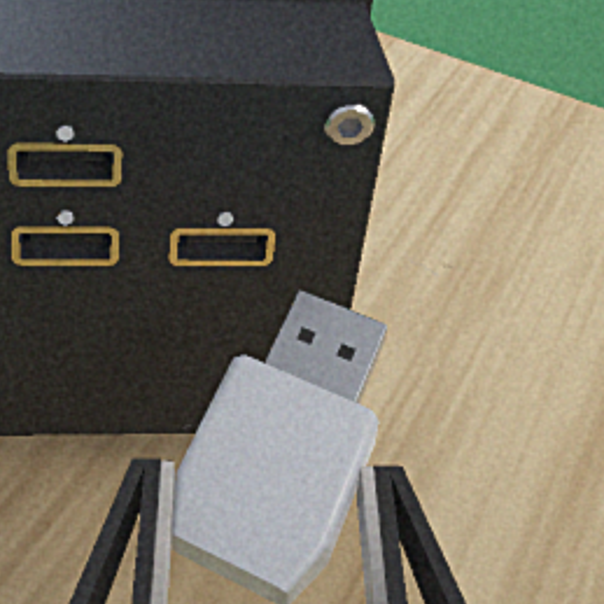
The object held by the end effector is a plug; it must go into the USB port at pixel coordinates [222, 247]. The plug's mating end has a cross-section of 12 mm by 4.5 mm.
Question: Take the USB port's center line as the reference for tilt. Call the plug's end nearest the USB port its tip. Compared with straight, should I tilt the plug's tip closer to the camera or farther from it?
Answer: Farther from the camera.
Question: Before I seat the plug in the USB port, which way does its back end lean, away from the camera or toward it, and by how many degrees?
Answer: Away from the camera, by 13 degrees.
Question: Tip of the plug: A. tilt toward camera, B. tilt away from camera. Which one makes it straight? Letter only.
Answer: B
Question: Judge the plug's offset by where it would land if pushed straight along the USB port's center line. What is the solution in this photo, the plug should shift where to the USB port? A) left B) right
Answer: A
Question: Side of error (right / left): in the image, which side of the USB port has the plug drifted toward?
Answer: Right
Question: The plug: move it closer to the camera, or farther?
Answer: Closer
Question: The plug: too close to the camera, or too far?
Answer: Too far
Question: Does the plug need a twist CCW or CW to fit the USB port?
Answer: It needs a 4° twist CW.
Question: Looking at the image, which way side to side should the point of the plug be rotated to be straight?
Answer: Left
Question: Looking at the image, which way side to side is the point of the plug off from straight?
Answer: Right
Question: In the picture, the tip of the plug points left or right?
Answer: right
